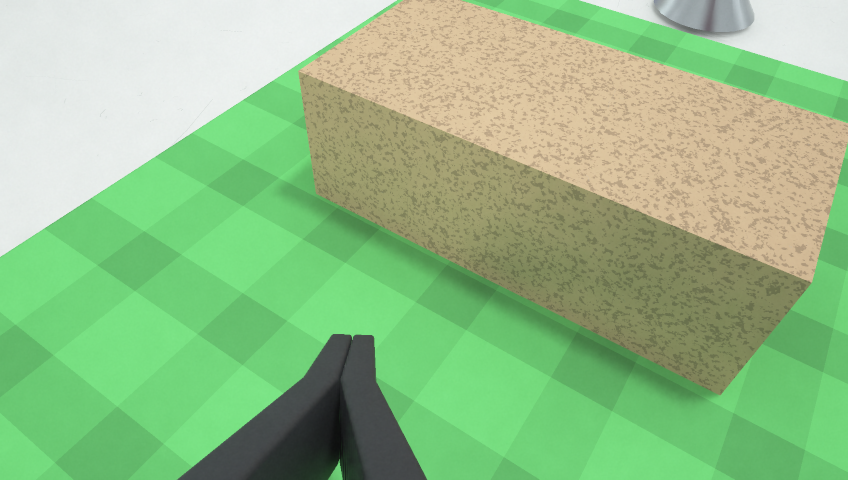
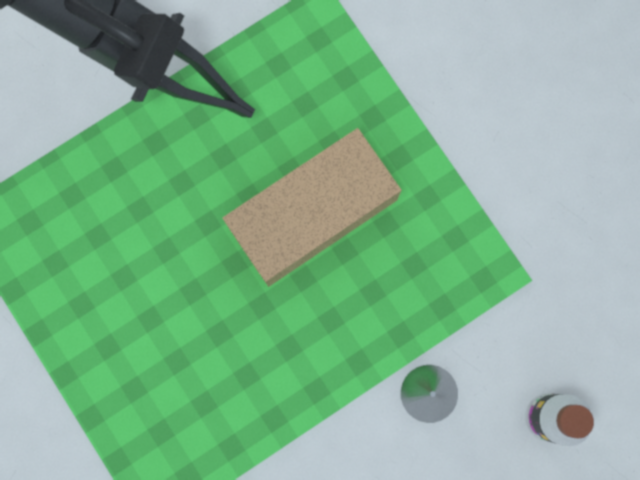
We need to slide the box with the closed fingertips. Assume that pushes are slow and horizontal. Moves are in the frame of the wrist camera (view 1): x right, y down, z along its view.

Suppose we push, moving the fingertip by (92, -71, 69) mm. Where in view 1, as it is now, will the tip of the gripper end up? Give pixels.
(657, 108)

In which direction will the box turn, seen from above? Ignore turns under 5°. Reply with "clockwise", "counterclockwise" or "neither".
counterclockwise

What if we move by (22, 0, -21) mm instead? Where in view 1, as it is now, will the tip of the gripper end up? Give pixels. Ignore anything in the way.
(463, 401)

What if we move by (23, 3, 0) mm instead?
(458, 389)
